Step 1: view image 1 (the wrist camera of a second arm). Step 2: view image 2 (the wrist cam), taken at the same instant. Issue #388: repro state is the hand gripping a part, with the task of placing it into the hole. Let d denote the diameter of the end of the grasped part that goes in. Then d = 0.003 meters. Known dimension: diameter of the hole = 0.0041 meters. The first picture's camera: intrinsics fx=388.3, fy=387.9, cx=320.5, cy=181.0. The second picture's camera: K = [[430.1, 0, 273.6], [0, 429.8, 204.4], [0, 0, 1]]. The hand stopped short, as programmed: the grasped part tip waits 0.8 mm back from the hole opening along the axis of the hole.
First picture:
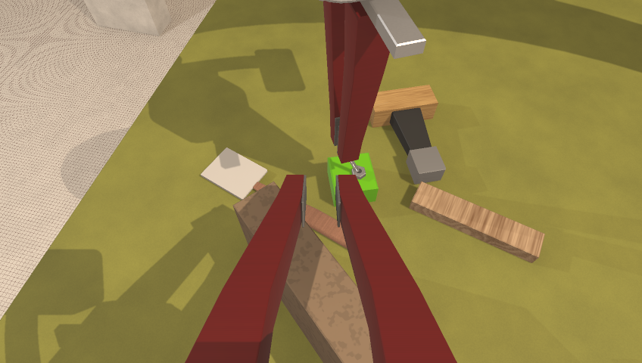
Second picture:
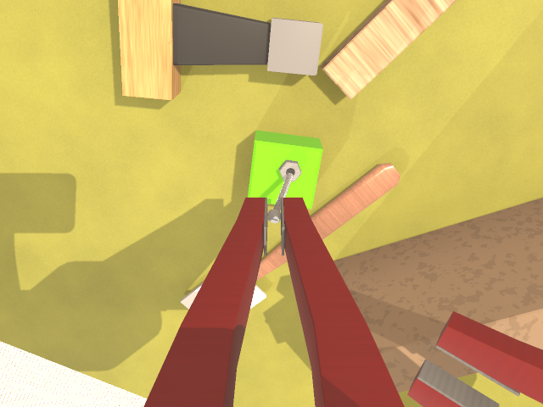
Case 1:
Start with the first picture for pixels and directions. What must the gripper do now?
Tilt the part's back end 29 deg to the right and 6 deg nearer to the camera, pivoting on its leading end. Move the part 1.0 mm to the right. Then push it straight in.
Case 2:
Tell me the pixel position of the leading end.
(357, 170)
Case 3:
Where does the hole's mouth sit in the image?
(358, 170)
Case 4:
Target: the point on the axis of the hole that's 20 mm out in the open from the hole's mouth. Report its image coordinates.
(361, 153)
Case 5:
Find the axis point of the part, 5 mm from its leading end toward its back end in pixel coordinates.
(354, 165)
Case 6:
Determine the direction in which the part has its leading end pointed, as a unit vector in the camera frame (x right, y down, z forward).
[0.46, 0.61, 0.64]
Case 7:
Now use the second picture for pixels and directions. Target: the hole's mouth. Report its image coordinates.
(290, 172)
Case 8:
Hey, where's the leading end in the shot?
(290, 175)
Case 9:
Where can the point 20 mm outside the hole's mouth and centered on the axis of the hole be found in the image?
(292, 189)
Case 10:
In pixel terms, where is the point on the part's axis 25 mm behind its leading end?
(274, 216)
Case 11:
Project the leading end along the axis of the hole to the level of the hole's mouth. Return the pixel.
(290, 174)
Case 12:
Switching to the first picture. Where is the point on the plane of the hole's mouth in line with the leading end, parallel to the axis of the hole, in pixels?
(357, 171)
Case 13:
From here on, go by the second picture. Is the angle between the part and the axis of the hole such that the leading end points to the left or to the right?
right
